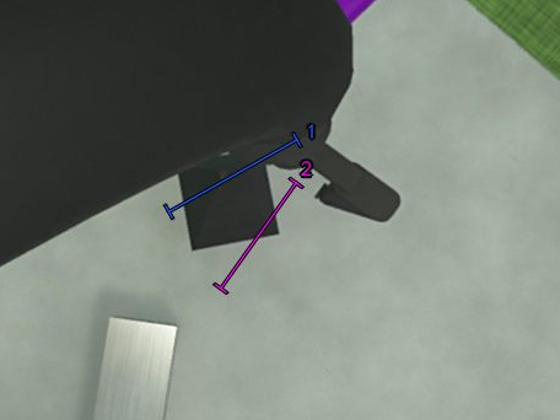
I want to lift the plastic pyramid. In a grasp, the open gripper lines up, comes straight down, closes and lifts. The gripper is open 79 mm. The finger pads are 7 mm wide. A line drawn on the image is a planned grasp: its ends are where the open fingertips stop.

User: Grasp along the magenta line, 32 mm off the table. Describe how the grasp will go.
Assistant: It slips out as the fingers close.
